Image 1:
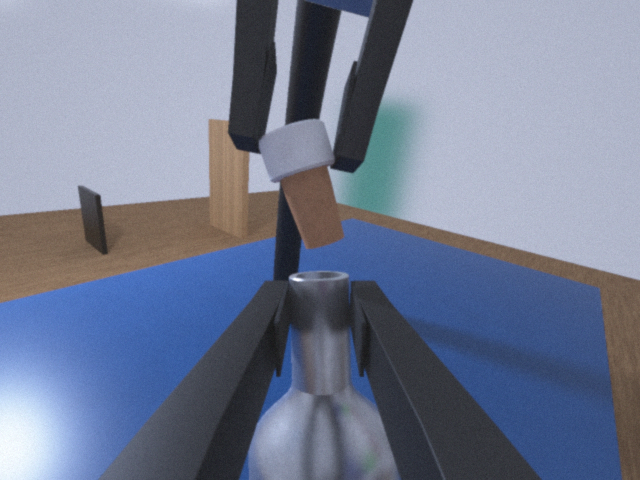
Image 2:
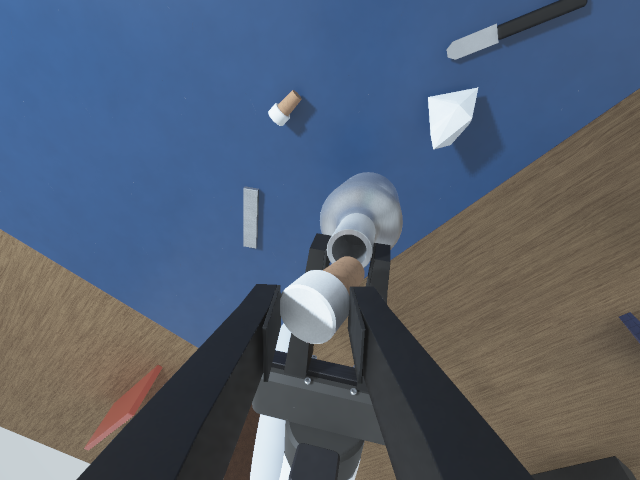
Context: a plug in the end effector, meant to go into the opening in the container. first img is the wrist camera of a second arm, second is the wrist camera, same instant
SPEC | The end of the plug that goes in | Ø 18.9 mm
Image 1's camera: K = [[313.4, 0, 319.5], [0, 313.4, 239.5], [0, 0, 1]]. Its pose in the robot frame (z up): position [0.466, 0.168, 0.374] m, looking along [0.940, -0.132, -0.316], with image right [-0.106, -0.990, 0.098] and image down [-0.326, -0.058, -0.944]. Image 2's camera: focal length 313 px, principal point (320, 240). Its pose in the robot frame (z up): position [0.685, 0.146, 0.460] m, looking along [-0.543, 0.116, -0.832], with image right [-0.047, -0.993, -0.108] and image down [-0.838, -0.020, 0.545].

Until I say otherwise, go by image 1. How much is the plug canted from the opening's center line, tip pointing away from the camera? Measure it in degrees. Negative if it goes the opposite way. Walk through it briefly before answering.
If it were straight, the plug would be seen about 87° from end-on
It's seen about 81° from end-on
Its back end leans 87 - 81 = 6° toward the camera, so its tip points away from the camera
Answer: 6
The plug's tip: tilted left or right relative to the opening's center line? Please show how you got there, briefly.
Tip at (325, 242)
30 mm back along its center line: (302, 169)
If it were straight, that would be at (323, 167)
The difference has a component of 20.8 px left
At about 2.54 px/mm, that's 20.8 / 2.54 = 8.2 mm
Its back end leans asin(8.2 / 30) = 16° that way, so its tip points right
Answer: Right
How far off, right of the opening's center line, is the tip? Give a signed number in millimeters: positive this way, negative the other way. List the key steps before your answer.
Tip at (325, 242), opening at (319, 275)
Gap along the axis ≈ 14.1 mm
Pushed straight in, it lands at (326, 277)
Its miss has a component of 6.9 px right
Scale that way ≈ 2.42 px/mm
Offset = 6.9 / 2.42 = 2.9 mm
Answer: 2.9
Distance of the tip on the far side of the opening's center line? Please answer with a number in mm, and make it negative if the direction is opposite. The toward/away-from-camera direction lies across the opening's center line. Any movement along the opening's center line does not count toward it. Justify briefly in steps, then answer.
Image 1: tip at (325, 242), opening at (319, 275)
Image 2: tip at (349, 271), opening at (349, 251)
Let g be the gap along the axis, d the offset away from image 1's camera, and s the offset to the right in image 1
s ≈ 2.8 mm
In image 1 it looks 13.1 mm out along the axis: 0.99 g + 0.15 d = 13.1
In image 2 it looks 9.4 mm out along the axis: 0.33 g - 0.93 d - 0.19 s = 9.4
Solving: g = 14.1 mm, d = -5.7 mm
Answer: -5.7
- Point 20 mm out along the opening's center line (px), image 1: (317, 227)
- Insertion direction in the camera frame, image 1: [0.03, 1.00, 0.04]
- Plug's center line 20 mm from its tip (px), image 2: (332, 288)
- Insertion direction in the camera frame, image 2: [0.21, -0.27, 0.94]
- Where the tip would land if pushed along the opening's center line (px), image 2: (352, 261)
